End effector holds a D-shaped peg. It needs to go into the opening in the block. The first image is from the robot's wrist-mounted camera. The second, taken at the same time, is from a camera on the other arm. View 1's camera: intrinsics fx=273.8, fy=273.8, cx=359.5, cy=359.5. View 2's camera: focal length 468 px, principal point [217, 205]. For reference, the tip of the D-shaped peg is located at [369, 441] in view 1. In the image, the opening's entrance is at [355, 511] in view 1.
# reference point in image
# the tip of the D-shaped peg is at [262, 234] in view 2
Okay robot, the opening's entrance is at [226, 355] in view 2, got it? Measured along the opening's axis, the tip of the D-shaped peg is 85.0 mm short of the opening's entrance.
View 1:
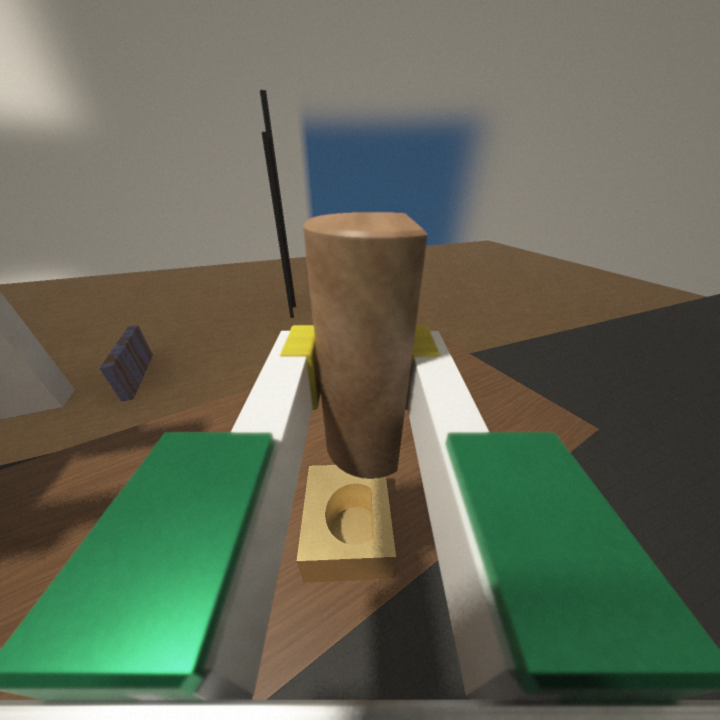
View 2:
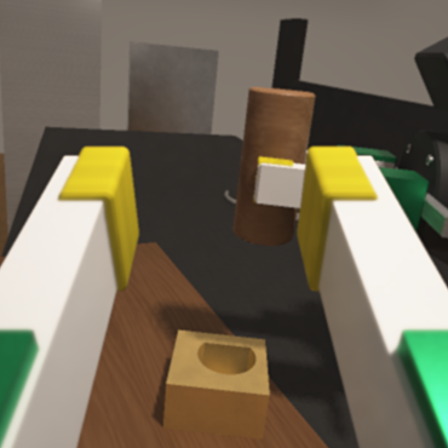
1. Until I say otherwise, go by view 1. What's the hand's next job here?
Turn the D-shaped peg 2.2° counterclockwise, as seen from its back end. Shift the D-shaped peg 7.1 mm left and 13.1 mm to the far side. Then push it straight in.
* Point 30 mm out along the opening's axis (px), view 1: [354, 485]
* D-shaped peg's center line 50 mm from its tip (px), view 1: [371, 341]
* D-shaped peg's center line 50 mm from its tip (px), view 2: [273, 154]
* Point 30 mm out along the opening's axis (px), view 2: [231, 315]
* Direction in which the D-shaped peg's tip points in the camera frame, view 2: [-0.09, 0.95, 0.31]
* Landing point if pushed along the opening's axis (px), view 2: [247, 351]
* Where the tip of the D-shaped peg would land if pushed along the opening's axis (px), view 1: [366, 533]
